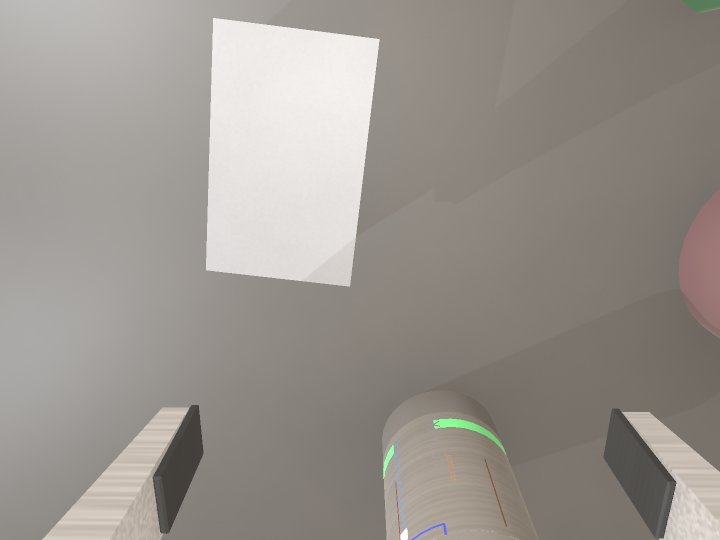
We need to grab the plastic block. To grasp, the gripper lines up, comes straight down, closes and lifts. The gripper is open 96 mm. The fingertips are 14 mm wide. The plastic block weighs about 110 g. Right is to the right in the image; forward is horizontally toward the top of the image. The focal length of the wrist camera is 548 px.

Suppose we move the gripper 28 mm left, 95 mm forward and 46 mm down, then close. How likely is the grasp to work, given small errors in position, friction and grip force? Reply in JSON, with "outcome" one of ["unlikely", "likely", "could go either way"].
{"outcome": "could go either way"}

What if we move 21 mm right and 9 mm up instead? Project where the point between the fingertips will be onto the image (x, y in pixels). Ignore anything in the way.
[503, 455]

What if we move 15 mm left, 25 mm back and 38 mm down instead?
[345, 425]

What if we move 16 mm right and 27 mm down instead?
[454, 374]

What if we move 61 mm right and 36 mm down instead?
[601, 360]
